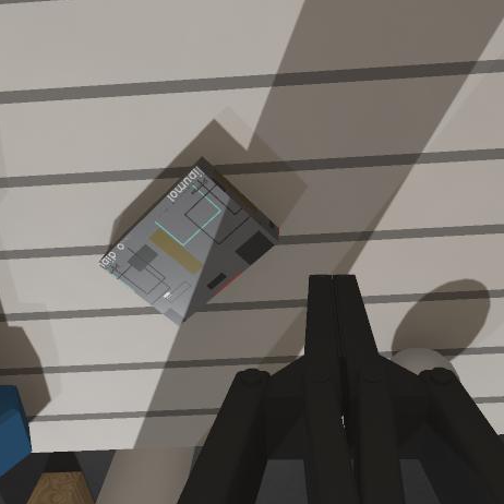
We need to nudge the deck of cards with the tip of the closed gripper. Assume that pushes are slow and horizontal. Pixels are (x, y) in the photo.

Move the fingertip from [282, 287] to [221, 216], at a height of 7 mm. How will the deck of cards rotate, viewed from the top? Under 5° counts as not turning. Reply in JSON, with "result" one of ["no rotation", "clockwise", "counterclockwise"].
{"result": "counterclockwise"}
